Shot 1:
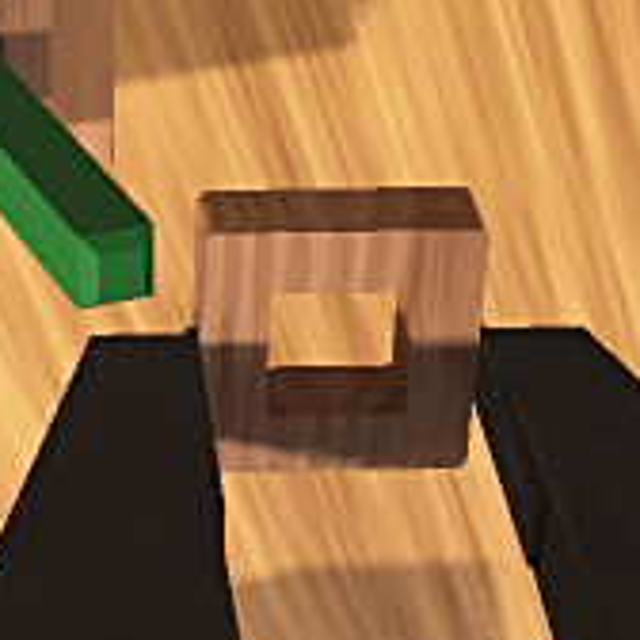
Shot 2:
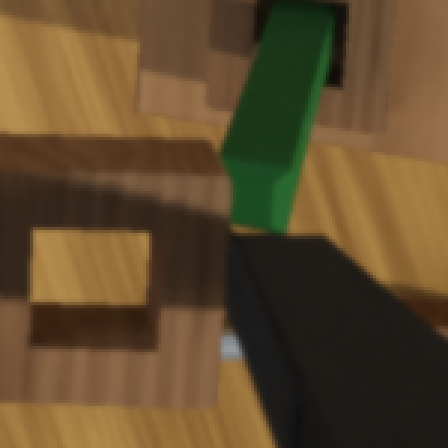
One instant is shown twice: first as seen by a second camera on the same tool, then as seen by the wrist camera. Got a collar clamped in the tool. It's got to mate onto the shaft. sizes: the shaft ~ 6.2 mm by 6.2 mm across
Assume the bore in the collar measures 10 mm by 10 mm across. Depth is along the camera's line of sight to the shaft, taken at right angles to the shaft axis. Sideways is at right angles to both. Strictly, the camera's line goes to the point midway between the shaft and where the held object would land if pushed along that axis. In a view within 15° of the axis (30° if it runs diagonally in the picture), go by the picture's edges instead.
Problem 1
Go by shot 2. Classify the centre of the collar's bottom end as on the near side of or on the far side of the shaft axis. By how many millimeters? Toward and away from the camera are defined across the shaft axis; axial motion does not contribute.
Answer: 3.9 mm to the far side
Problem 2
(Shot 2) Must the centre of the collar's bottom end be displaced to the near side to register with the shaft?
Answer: Yes
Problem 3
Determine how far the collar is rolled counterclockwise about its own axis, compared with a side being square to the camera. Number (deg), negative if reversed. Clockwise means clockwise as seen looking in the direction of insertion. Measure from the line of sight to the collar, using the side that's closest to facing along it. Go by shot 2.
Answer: -13
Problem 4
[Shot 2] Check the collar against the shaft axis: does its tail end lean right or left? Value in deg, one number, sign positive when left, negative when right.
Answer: -18
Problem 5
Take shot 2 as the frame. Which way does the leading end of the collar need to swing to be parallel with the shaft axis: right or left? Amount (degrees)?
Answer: 18° right
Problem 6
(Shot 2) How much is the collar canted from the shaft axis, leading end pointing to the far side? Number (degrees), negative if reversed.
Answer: 6
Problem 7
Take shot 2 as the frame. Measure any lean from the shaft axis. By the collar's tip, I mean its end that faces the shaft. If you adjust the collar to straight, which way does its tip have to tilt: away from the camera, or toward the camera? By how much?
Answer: Toward the camera, 6 degrees
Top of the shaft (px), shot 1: [122, 274]
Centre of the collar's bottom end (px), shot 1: [326, 306]
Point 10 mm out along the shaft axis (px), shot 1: [175, 335]
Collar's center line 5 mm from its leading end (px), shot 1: [335, 342]
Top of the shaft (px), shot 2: [249, 202]
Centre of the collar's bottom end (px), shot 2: [87, 246]
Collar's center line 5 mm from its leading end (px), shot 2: [93, 279]
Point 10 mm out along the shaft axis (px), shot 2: [232, 258]
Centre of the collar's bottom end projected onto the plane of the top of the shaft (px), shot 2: [117, 185]
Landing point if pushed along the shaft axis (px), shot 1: [259, 239]
